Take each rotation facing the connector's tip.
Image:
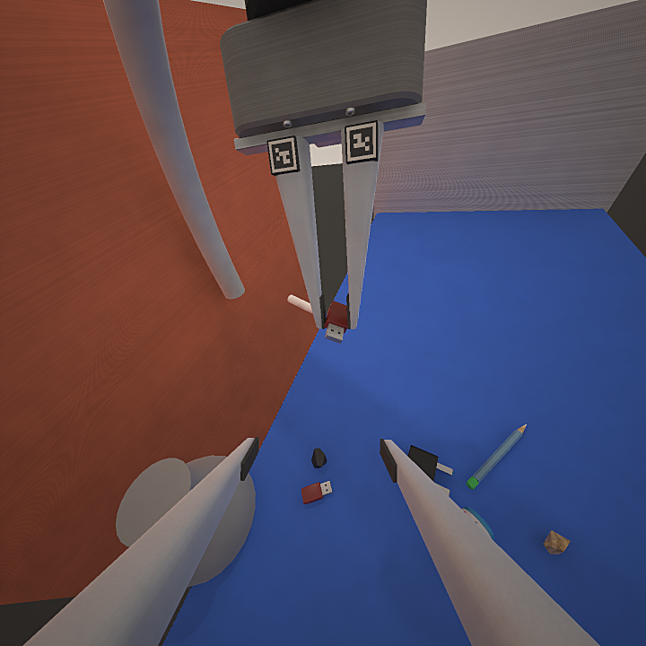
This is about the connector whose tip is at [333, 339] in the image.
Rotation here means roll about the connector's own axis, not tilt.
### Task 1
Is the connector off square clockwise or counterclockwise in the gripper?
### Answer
clockwise

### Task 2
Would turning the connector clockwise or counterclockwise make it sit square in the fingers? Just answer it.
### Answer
counterclockwise

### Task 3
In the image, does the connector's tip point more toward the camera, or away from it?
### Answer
toward
